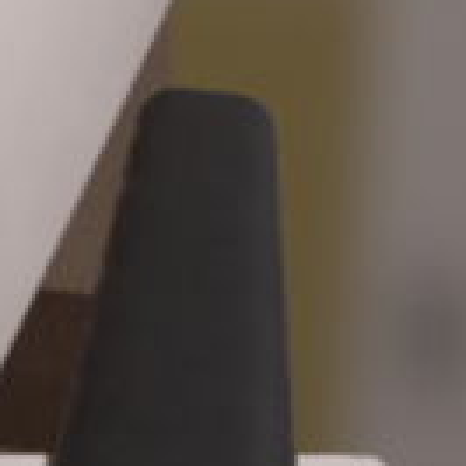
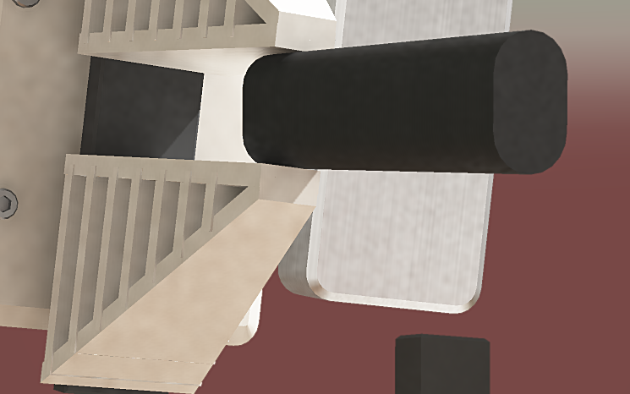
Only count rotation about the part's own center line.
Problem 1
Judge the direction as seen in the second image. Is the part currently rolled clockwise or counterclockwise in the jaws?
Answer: counterclockwise
